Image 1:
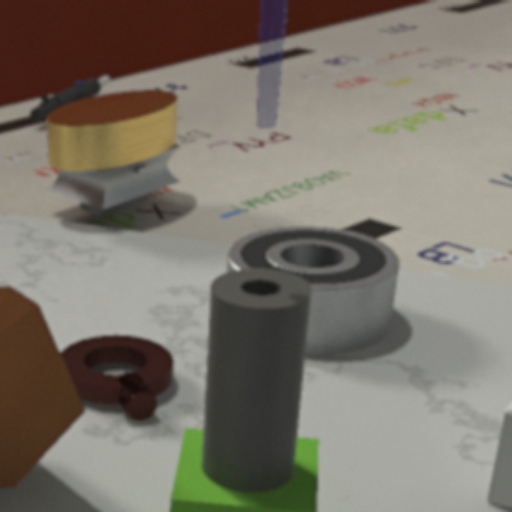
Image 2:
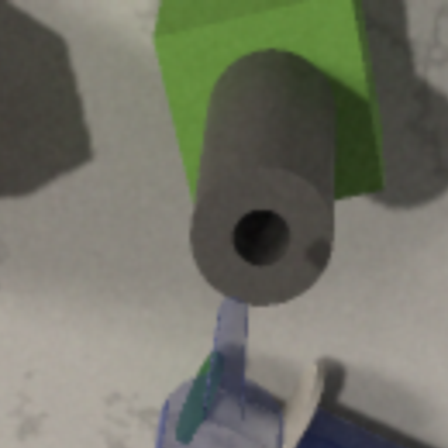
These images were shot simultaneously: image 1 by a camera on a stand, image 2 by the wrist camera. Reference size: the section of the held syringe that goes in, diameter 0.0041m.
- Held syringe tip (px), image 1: [266, 125]
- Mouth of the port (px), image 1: [260, 287]
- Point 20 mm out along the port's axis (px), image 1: [269, 175]
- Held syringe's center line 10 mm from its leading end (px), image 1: [270, 64]
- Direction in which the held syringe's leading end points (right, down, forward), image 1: [0.04, 0.85, 0.53]
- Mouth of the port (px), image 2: [261, 238]
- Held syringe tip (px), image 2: [233, 311]
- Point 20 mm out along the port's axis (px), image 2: [255, 316]
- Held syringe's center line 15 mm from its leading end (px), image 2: [226, 381]
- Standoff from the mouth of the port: 26.9 mm
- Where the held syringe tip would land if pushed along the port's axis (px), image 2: [244, 204]
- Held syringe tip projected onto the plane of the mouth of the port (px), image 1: [255, 277]
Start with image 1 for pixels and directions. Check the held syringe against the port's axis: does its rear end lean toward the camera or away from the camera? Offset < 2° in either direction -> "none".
none
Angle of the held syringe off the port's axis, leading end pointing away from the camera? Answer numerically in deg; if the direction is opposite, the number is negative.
1
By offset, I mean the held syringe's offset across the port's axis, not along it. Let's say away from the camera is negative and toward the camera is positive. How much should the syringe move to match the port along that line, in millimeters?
+4.5 mm
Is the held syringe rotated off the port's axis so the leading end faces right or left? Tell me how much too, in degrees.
Right, 1°
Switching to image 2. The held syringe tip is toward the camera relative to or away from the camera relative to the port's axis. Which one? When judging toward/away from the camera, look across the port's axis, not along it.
Toward
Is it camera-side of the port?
Yes.
